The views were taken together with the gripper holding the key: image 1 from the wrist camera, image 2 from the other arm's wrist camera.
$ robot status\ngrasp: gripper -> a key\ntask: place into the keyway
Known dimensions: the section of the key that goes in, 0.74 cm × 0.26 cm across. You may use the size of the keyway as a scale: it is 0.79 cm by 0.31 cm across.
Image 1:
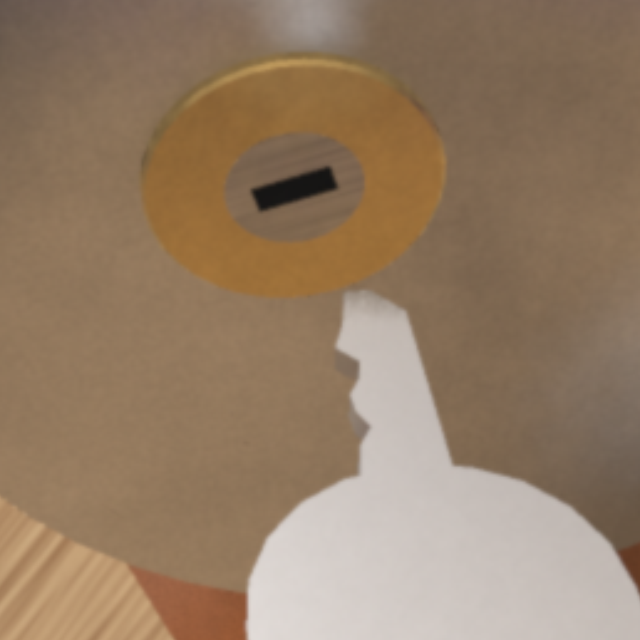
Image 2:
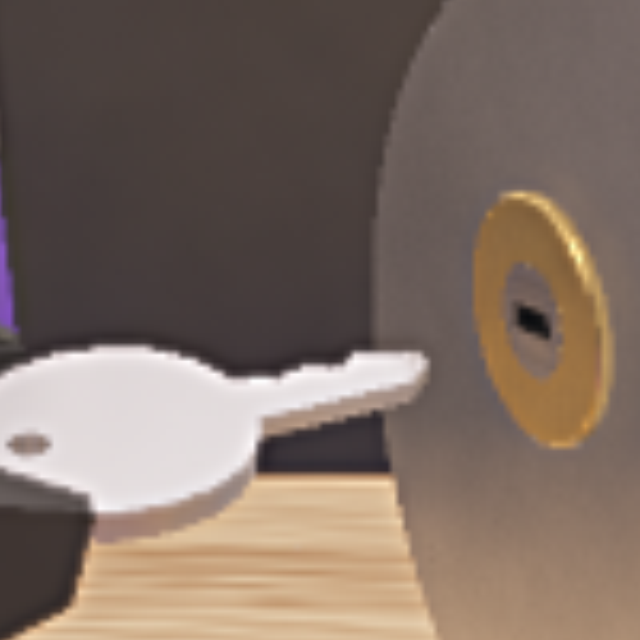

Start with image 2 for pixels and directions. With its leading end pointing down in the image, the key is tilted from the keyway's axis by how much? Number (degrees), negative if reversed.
-1
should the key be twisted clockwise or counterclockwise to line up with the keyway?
counterclockwise
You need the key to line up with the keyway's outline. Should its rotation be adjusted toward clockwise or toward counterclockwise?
It should be adjusted toward counterclockwise.
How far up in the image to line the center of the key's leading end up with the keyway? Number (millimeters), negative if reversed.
2
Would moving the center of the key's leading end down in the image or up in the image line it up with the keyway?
Up
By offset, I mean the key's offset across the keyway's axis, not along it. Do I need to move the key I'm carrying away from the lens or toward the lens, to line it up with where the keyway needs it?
I need to move it away from the lens.
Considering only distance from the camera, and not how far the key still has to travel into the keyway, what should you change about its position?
Move it farther from the camera
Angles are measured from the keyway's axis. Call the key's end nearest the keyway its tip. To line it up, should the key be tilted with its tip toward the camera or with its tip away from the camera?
Tilt it 3° with its tip toward the camera.
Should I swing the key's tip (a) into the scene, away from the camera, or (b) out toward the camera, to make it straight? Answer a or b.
b
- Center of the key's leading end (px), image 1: (355, 302)
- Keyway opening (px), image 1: (294, 188)
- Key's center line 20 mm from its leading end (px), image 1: (402, 476)
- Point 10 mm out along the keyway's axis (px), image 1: (306, 259)
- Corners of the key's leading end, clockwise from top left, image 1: (343, 292), (369, 290), (367, 311), (342, 313)
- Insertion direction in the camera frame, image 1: [-0.08, -0.65, 0.75]
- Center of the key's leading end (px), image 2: (420, 367)
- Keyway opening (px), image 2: (531, 321)
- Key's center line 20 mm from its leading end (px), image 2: (248, 408)
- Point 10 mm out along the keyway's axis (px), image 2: (452, 338)
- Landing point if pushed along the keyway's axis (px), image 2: (548, 339)
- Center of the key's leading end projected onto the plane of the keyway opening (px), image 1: (333, 188)
